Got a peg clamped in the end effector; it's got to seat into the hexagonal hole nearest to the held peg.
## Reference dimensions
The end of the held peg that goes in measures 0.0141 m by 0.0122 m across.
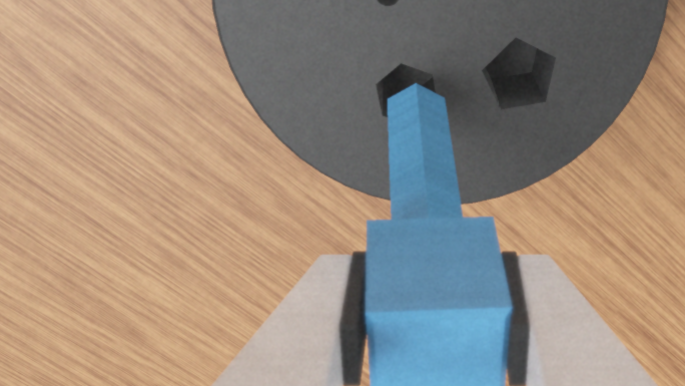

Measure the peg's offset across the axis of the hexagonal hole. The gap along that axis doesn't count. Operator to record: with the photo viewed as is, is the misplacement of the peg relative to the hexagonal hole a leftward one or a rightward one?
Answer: Rightward
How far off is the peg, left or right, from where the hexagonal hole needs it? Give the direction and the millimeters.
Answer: 2 mm right
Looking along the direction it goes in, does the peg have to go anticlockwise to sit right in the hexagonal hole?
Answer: Yes
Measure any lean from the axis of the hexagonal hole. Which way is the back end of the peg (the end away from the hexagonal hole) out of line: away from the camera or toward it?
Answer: Away from the camera
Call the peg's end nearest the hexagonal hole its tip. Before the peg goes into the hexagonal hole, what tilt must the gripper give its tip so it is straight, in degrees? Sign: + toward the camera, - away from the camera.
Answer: -7°
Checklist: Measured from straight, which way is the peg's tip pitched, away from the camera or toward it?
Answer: The tip is pitched 7° toward the camera.
